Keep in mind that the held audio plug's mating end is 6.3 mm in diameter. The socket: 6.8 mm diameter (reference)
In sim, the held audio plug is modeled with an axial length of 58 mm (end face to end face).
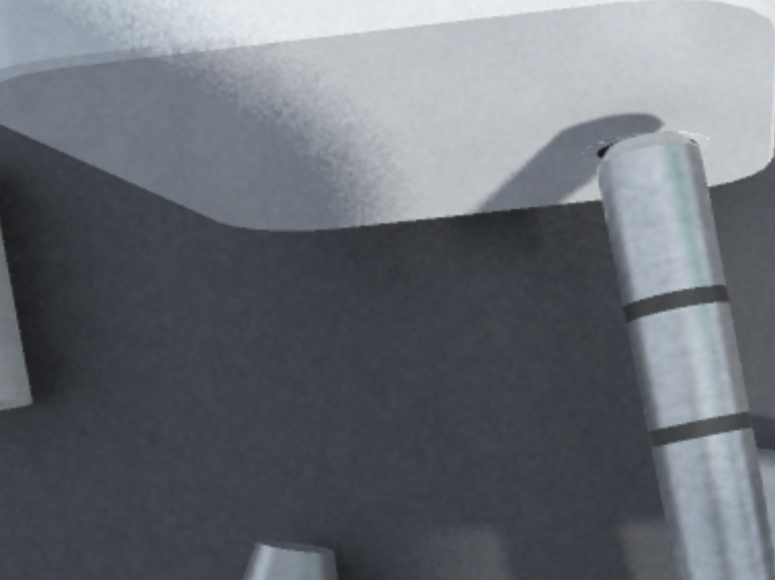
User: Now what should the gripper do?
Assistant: Swing the held audio plug's tail end 5.7° left, pivoting on its tip. Shift the held audio plug 10.6 mm away from the camera. Then guide it straight in.

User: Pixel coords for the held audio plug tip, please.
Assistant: x=644, y=143

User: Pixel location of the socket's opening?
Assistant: x=647, y=148

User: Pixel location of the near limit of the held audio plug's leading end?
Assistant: x=644, y=134

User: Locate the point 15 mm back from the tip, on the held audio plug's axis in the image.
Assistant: x=693, y=397

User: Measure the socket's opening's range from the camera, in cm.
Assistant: 9.7 cm

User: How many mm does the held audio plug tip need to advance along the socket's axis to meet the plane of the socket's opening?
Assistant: 2.0 mm

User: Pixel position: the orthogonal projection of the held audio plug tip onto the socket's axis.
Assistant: x=650, y=180

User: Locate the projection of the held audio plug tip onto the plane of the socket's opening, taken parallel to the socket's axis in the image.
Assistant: x=641, y=107
